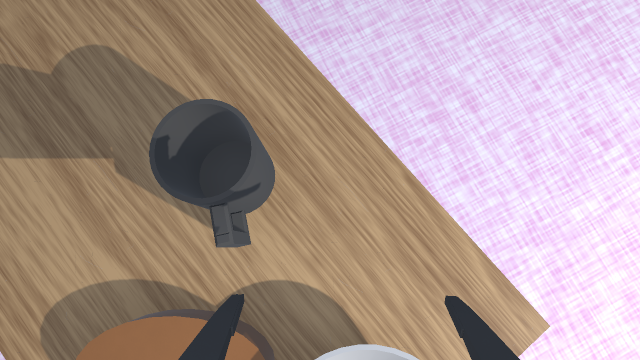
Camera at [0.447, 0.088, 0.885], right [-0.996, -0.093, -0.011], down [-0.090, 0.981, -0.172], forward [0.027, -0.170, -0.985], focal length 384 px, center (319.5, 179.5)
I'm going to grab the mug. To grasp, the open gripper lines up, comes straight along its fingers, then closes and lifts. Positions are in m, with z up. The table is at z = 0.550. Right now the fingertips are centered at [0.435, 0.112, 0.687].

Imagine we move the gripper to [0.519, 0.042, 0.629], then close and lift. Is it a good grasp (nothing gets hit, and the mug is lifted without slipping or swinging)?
Yes.

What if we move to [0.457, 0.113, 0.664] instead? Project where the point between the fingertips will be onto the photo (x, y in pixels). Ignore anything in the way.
[302, 290]

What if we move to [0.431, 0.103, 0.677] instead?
[352, 278]

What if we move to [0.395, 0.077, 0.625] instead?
[403, 237]

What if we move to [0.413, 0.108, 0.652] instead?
[379, 286]

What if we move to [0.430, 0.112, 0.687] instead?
[353, 299]

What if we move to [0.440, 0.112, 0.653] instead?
[332, 289]

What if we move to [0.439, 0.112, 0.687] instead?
[336, 297]
